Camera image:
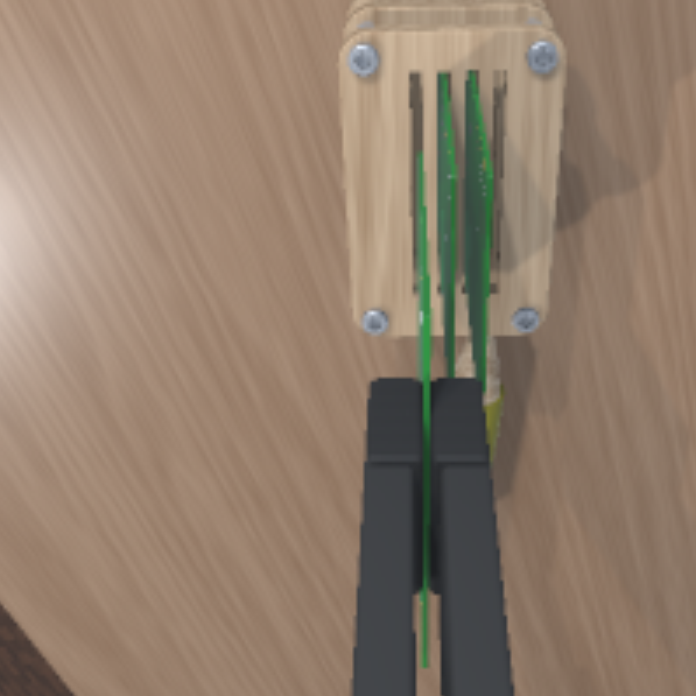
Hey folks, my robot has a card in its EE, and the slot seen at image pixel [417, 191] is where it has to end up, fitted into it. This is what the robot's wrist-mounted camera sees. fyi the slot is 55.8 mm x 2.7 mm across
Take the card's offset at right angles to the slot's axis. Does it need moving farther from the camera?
No.
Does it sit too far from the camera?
Yes.
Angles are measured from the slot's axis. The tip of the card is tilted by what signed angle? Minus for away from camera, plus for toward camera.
-10°
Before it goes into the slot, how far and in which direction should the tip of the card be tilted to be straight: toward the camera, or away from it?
10° toward the camera
